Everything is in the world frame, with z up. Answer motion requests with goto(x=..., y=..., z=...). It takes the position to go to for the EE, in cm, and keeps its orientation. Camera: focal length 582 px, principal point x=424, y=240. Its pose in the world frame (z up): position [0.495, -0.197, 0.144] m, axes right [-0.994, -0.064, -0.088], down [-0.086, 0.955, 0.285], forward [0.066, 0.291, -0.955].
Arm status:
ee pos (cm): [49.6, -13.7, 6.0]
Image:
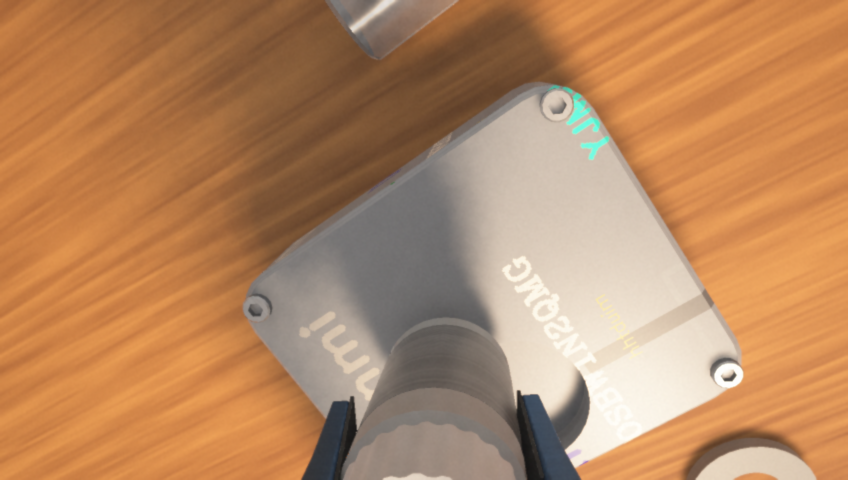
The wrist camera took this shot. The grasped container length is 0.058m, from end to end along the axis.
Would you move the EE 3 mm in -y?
goto(x=49.6, y=-14.0, z=6.0)
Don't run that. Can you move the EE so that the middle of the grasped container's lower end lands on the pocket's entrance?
goto(x=48.0, y=-12.8, z=5.4)
